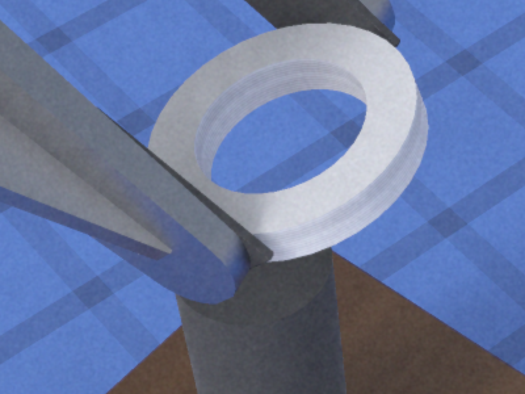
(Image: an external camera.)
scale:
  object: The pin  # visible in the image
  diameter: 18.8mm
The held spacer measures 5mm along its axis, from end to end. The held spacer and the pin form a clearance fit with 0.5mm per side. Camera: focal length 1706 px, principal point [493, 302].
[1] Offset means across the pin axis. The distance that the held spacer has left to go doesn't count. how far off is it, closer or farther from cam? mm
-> farther, 3 mm
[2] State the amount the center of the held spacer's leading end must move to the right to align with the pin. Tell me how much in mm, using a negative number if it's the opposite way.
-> -7
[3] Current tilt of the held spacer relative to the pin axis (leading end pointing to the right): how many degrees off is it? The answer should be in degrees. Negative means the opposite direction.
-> 14
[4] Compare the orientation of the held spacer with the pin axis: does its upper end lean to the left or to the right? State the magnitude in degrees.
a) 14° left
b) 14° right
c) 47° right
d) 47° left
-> a
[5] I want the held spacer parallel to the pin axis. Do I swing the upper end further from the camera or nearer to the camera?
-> nearer
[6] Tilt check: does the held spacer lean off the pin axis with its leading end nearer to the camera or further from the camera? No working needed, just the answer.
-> nearer
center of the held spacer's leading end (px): [295, 154]
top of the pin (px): [251, 259]
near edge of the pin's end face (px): [259, 324]
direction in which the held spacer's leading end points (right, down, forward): [0.24, 0.60, 0.77]
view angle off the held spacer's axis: 47°
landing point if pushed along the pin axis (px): [304, 233]
